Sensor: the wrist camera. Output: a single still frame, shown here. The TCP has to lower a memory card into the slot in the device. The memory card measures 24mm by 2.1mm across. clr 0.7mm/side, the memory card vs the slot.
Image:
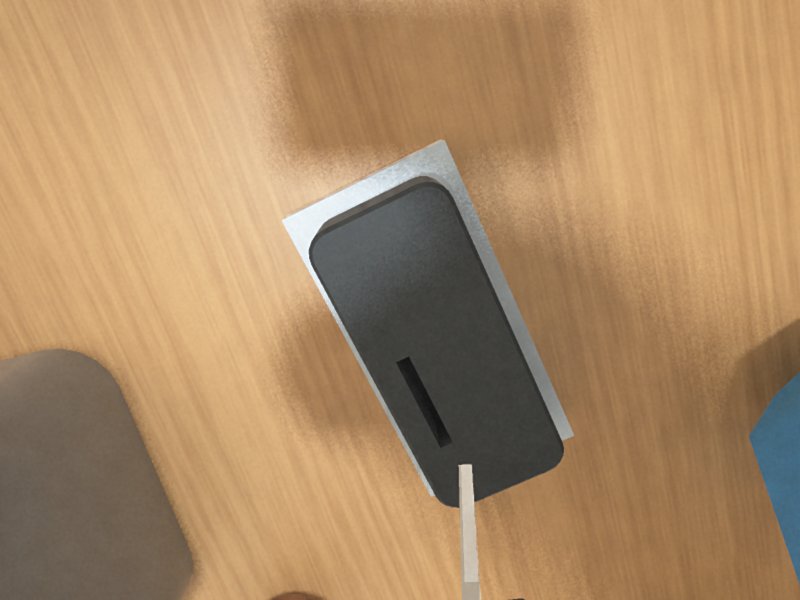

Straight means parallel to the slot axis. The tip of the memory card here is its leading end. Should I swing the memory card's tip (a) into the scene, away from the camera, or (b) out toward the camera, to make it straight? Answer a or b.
a
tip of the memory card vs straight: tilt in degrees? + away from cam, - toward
-2.2°
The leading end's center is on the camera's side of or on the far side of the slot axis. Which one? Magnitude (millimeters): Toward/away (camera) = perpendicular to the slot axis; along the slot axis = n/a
2.1 mm to the far side
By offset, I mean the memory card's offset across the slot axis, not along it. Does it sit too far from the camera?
Yes.
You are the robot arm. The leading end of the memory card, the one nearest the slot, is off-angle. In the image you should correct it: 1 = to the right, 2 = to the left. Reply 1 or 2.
2
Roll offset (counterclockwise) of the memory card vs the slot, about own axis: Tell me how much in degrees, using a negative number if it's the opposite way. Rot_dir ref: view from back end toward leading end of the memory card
-19.9
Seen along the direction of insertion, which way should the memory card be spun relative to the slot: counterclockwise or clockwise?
It should be spun counterclockwise.
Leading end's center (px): [469, 523]
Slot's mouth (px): [425, 403]
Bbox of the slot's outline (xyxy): [395, 356, 452, 447]
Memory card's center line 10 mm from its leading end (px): [471, 569]
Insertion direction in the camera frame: [-0.03, -0.28, 0.96]
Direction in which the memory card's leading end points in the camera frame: [0.08, -0.34, 0.94]
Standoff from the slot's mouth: 42.7 mm
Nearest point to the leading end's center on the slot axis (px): [443, 517]
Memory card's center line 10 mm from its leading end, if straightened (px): [479, 566]
